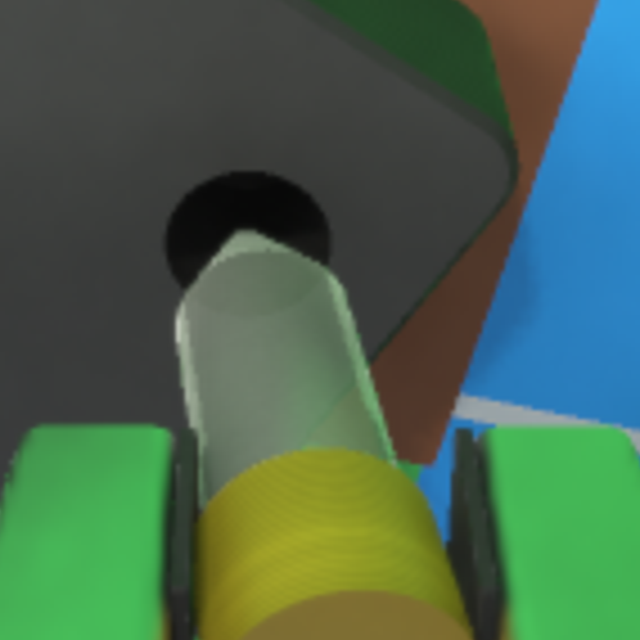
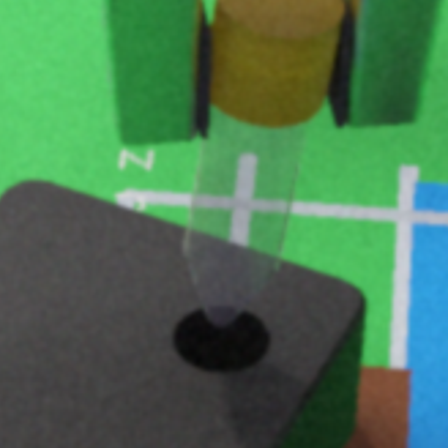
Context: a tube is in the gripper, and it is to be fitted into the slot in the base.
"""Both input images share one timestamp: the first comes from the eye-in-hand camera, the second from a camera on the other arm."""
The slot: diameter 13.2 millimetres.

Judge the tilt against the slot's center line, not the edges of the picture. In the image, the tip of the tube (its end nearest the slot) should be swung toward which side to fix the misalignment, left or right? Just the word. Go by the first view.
right
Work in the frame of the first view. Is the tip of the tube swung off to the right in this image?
No.
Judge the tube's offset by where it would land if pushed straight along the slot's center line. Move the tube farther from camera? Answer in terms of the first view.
Yes
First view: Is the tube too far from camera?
No
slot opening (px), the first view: (248, 245)
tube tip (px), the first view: (246, 249)
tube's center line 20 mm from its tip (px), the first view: (277, 390)
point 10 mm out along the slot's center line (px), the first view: (247, 310)
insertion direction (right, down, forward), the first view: [0.00, -0.52, 0.86]
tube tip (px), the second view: (219, 318)
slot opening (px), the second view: (221, 338)
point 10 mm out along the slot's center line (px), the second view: (223, 283)
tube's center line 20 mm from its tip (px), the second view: (241, 201)
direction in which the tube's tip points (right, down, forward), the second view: [-0.13, 0.65, 0.75]
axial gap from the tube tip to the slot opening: 2.7 mm
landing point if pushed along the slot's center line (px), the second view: (219, 333)
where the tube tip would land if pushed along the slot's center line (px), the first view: (246, 232)
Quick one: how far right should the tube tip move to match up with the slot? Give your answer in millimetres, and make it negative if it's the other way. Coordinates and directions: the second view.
0.3
